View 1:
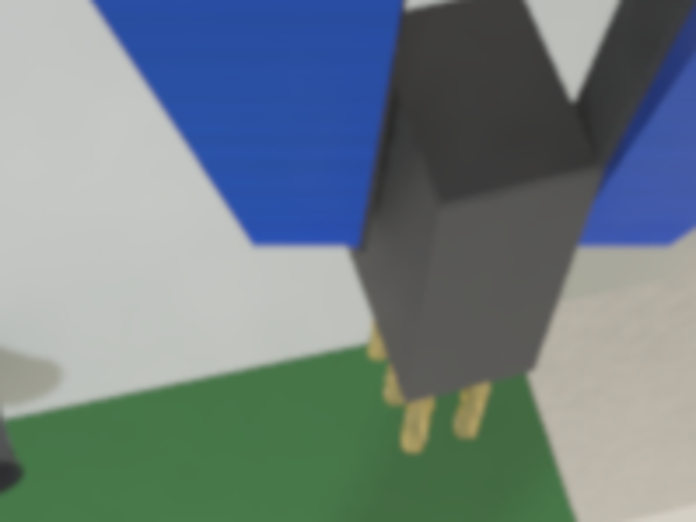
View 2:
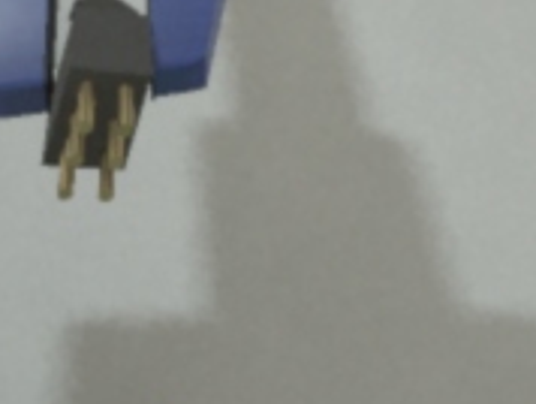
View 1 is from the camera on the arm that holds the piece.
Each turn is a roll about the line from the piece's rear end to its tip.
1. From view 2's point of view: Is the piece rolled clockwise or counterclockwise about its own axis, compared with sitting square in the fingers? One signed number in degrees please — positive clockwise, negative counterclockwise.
16
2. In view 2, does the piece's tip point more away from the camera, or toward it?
toward
